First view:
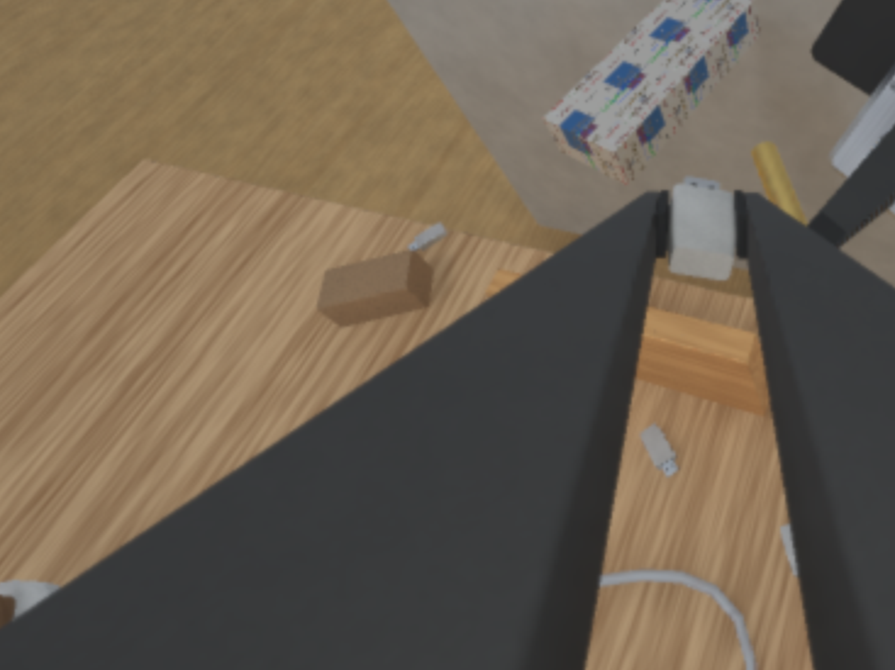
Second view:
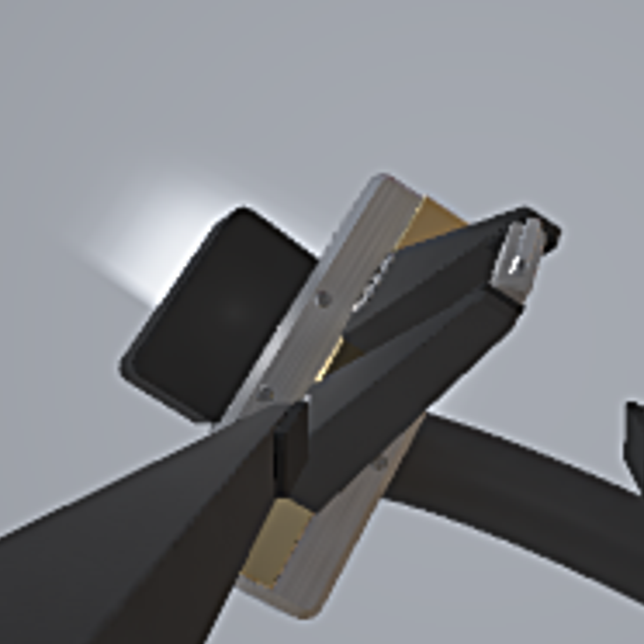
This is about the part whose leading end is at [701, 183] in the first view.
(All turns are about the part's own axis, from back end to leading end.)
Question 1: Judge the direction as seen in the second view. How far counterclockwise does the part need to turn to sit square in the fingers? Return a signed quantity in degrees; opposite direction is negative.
-11

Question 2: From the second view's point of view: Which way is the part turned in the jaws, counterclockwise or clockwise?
Counterclockwise
